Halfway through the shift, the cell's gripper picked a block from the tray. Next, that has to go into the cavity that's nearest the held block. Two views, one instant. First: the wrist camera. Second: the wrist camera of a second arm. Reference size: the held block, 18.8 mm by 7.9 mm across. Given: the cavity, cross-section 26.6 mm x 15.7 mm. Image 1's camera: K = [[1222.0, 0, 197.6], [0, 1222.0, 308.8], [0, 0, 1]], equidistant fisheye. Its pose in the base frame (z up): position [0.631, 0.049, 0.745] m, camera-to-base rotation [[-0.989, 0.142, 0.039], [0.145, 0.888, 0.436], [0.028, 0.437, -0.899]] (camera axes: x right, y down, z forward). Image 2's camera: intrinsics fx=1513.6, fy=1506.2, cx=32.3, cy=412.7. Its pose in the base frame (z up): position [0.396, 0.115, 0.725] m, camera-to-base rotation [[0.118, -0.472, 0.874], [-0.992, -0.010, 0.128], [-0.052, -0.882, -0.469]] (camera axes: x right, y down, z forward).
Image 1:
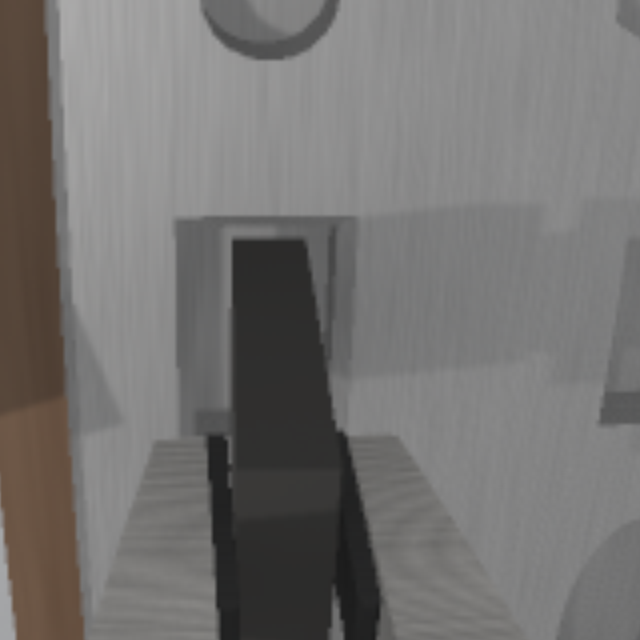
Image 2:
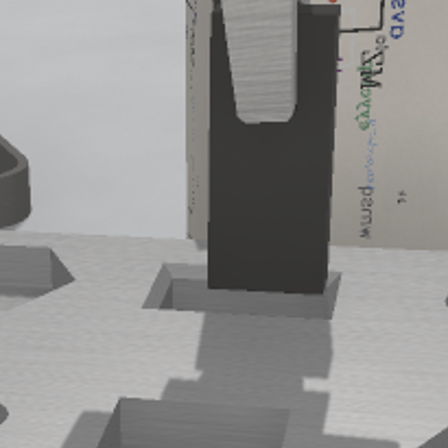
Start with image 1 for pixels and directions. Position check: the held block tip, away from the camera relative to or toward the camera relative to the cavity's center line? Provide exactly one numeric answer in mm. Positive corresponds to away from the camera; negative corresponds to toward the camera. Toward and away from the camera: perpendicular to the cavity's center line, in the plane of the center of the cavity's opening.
-3.9
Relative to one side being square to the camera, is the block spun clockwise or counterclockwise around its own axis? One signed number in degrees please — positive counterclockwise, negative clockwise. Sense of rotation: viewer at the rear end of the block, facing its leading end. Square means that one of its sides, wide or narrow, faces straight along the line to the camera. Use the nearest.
-5
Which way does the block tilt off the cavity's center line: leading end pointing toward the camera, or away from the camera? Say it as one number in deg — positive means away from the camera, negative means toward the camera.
+1
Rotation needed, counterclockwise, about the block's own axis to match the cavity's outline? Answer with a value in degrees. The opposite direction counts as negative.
0
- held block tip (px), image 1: (266, 316)
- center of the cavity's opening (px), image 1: (264, 343)
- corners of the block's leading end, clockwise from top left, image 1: (231, 237), (305, 237), (299, 391), (230, 391)
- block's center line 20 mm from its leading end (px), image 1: (273, 409)
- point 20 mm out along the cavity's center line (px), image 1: (280, 438)
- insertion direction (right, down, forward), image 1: [-0.03, -0.44, 0.90]
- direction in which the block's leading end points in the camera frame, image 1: [0.02, -0.44, 0.90]
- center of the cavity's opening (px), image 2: (243, 289)
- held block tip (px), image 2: (267, 283)
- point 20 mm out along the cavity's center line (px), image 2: (245, 175)
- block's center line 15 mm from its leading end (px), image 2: (270, 196)
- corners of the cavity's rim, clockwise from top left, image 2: (172, 267), (329, 275), (320, 313), (155, 304)
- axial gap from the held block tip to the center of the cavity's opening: 1.3 mm
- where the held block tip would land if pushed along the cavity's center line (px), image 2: (267, 291)
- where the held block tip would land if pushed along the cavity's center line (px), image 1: (265, 311)
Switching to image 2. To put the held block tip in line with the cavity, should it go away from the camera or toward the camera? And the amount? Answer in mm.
0.5 mm away
